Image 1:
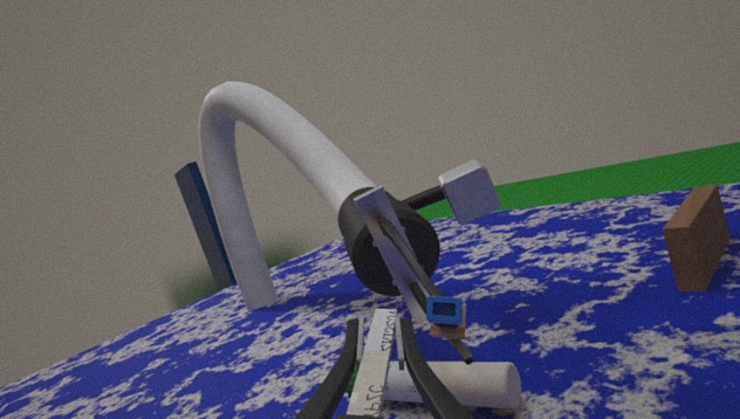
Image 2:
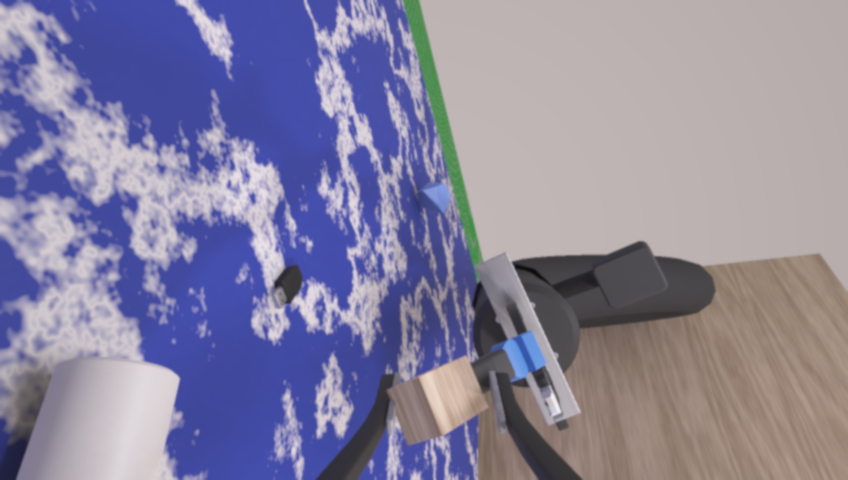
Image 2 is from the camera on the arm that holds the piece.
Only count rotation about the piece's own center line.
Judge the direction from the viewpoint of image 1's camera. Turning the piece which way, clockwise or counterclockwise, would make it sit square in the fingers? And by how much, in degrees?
counterclockwise, 28.5°
